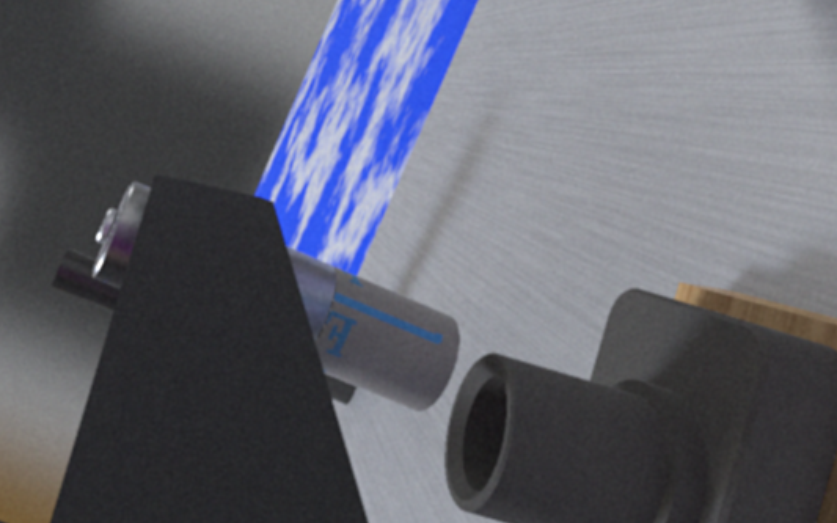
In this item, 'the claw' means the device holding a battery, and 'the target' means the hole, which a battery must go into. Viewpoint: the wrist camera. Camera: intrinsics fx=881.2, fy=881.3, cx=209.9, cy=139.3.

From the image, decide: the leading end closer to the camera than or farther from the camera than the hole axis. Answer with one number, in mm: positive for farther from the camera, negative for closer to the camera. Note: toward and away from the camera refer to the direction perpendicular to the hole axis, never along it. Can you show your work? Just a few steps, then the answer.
Leading end at [434, 363], hole at [475, 429]
Gap along the axis ≈ 7.2 mm
Pushed straight in, it lands at [482, 377]
Its miss has a component of 4.1 px farther from the camera
Scale that way ≈ 2.83 px/mm
Offset = 4.1 / 2.83 = 1.4 mm
Final answer: 1.4
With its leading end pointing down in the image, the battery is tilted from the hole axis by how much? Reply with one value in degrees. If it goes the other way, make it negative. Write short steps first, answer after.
Leading end at [434, 363]
50 mm back along its center line: [111, 227]
If it were straight, that would be at [98, 264]
The difference has a component of 37.8 px up in the image
At about 7.25 px/mm, that's 37.8 / 7.25 = 5.2 mm
Its back end leans asin(5.2 / 50) = 6° that way, so its leading end points down in the image
Final answer: 6
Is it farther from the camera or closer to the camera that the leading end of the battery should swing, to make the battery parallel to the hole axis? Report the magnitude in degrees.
closer, 5 degrees
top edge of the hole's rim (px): [487, 373]
